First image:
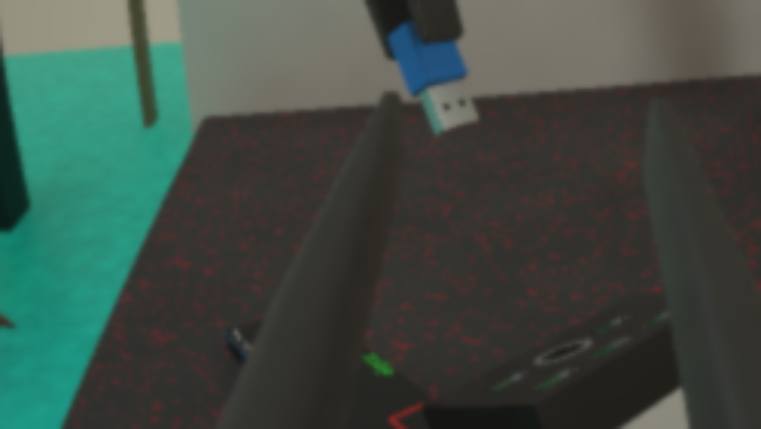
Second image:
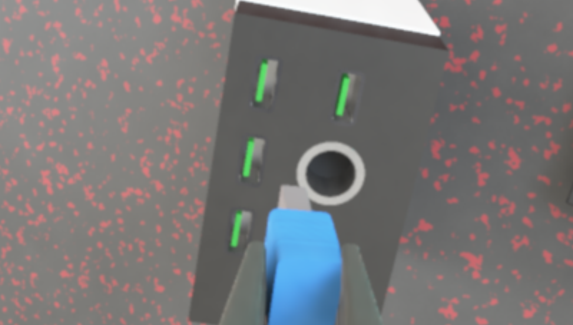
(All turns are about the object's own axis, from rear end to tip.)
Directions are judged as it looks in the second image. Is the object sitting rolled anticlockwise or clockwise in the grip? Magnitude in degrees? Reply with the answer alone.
Clockwise, 7 degrees

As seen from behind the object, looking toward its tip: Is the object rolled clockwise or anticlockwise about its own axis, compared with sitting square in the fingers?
Clockwise

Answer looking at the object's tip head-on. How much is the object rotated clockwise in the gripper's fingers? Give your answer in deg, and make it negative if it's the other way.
-7
